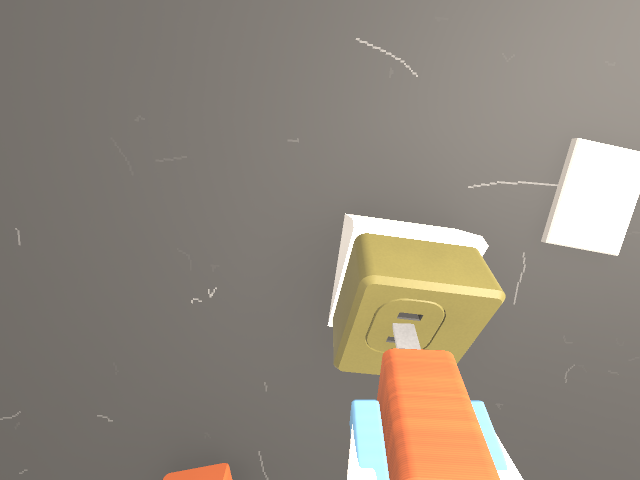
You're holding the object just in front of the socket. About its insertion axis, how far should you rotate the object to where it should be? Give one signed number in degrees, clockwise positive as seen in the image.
+10°
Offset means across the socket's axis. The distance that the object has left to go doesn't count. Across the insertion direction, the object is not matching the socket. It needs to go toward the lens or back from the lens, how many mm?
Back from the lens, 2.8 mm.
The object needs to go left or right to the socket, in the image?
Right
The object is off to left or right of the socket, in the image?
Left
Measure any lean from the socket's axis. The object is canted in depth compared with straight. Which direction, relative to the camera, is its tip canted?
Away from the camera
